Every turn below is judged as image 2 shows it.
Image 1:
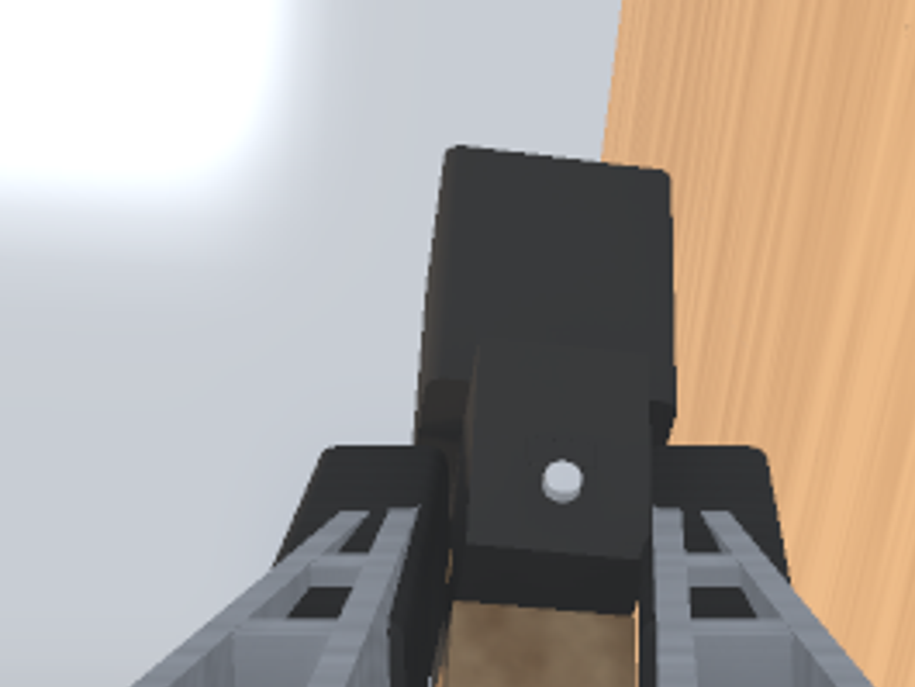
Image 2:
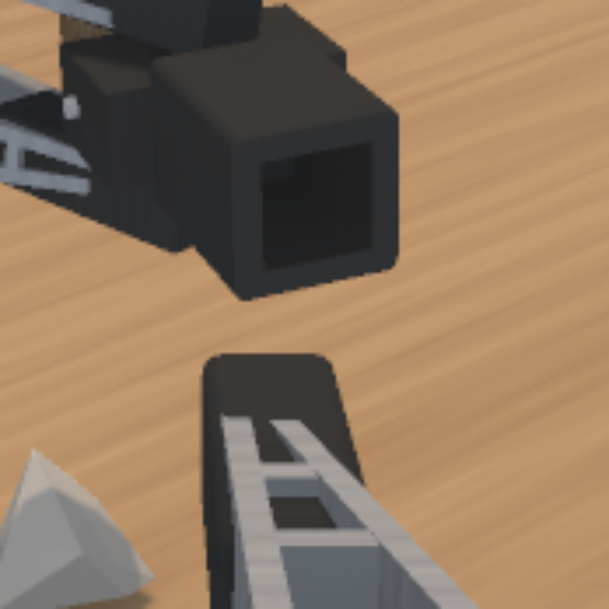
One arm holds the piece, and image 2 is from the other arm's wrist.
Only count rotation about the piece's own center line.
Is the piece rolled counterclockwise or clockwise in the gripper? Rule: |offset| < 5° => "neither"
counterclockwise

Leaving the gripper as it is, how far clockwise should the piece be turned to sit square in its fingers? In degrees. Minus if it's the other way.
10
